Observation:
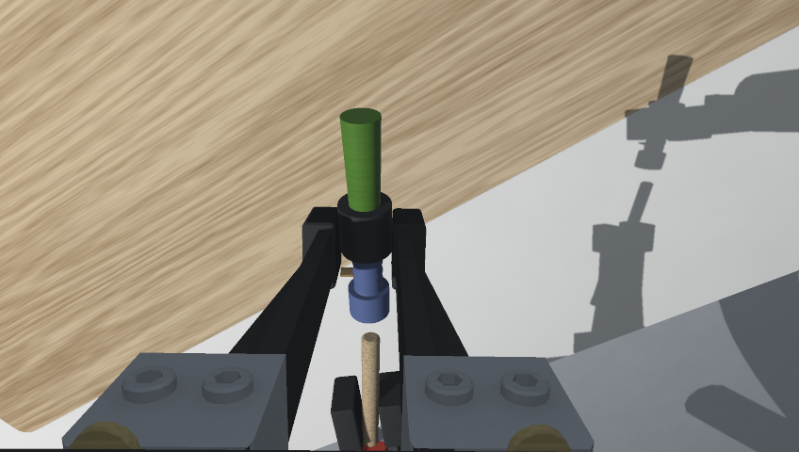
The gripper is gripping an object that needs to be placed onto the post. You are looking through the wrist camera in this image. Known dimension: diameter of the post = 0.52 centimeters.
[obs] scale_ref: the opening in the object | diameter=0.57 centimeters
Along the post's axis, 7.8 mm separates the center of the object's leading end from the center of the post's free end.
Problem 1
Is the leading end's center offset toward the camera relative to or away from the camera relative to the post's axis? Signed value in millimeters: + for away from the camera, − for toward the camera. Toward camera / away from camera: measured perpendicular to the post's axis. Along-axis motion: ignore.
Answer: 2.5

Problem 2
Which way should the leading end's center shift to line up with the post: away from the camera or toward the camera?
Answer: Toward

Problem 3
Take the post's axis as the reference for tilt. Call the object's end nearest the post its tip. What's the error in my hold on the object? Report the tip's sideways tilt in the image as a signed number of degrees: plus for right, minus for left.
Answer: 2.1°

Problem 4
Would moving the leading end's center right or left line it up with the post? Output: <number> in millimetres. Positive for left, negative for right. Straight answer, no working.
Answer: -0.3

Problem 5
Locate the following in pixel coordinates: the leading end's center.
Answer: [369, 310]

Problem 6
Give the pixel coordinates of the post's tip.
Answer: [370, 337]

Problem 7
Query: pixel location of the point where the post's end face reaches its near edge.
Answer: [370, 342]

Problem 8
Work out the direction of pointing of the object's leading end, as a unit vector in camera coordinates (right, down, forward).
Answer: [0.00, 0.83, 0.56]

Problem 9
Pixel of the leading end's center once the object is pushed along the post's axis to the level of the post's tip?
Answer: [369, 330]
